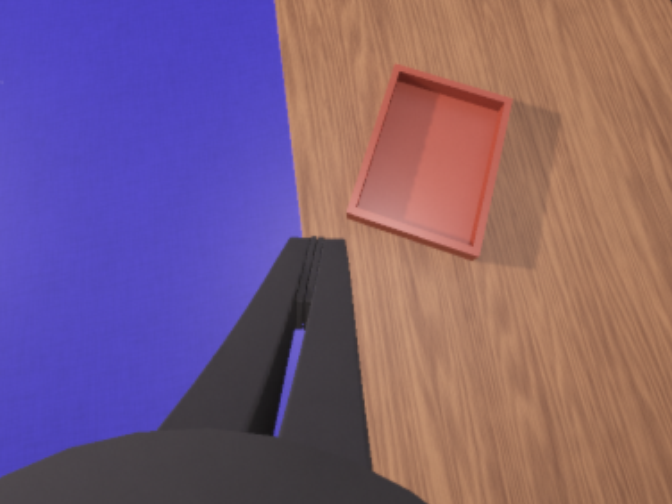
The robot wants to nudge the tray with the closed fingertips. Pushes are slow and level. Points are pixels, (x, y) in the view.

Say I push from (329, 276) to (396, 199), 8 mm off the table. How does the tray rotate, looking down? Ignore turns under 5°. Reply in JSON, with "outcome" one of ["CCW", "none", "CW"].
{"outcome": "none"}
